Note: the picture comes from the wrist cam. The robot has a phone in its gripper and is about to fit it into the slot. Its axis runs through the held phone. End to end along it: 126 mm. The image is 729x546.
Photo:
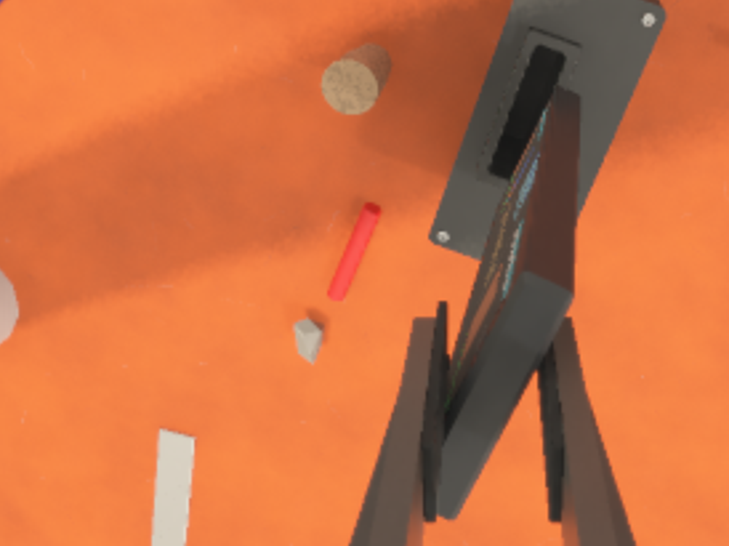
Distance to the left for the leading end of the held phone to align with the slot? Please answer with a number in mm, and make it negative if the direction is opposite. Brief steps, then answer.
Tip at (538, 153), slot at (525, 116)
Gap along the axis ≈ 9.7 mm
Pushed straight in, it lands at (539, 142)
Its miss has a component of 17.4 px to the right
Scale that way ≈ 2.83 px/mm
Offset = 17.4 / 2.83 = 6.1 mm
So: 6.1

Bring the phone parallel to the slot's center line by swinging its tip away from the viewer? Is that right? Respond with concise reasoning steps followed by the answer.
Tip at (538, 153)
50 mm back along its center line: (525, 215)
If it were straight, that would be at (529, 230)
The difference has a component of 13.6 px toward the viewer
At about 3.24 px/mm, that's 13.6 / 3.24 = 4.2 mm
Its back end leans asin(4.2 / 50) = 5° that way, so its tip points away from the viewer
So: no

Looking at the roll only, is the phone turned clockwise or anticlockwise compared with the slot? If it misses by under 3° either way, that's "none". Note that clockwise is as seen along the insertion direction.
clockwise

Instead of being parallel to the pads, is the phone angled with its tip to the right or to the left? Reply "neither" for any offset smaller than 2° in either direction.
right

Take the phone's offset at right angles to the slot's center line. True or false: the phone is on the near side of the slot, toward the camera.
False

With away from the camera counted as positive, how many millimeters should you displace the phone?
-9.1 mm

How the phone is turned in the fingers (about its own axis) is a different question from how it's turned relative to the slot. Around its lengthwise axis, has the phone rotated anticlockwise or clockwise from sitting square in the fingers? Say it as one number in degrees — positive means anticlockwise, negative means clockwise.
-24

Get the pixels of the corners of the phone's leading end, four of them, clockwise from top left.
(558, 88), (577, 97), (518, 215), (501, 207)

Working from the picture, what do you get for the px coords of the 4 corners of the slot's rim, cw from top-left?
(536, 43), (567, 55), (516, 183), (486, 173)

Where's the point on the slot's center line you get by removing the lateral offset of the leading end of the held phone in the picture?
(524, 126)
